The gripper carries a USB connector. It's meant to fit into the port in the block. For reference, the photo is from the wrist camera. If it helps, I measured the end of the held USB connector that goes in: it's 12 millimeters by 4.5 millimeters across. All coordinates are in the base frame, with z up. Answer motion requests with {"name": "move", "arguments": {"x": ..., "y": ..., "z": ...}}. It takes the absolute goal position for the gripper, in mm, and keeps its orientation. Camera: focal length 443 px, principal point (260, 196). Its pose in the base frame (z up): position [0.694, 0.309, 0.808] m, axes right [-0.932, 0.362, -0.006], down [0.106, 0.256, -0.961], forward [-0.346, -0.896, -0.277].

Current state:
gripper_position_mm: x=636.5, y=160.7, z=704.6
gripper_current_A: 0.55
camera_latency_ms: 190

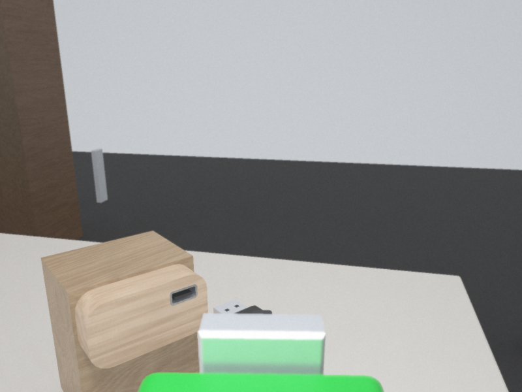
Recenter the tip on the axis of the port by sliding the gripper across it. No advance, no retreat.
{"name": "move", "arguments": {"x": 642.2, "y": 162.5, "z": 701.7}}
